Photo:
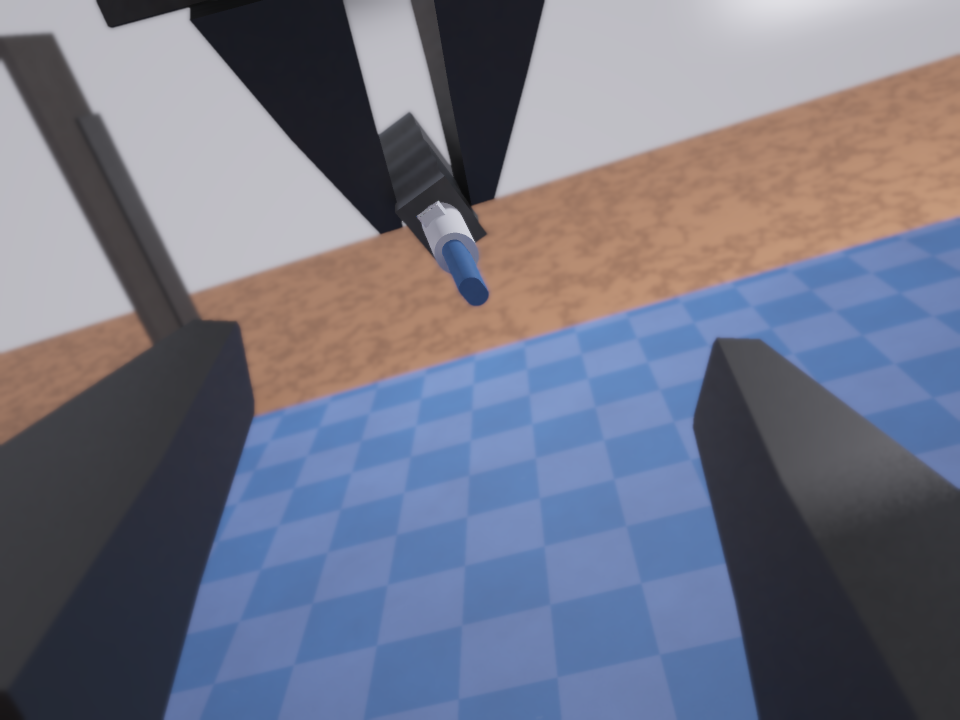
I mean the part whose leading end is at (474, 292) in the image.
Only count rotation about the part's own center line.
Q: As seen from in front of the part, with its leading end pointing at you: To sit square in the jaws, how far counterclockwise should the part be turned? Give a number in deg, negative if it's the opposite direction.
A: -22
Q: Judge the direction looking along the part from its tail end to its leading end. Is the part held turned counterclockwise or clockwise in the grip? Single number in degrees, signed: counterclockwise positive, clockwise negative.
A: -22
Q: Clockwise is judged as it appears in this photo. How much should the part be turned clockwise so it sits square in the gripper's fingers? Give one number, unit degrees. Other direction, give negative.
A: 22
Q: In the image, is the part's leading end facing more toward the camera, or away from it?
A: toward
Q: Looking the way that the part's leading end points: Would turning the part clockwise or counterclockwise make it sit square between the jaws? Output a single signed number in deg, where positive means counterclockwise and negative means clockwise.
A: 22
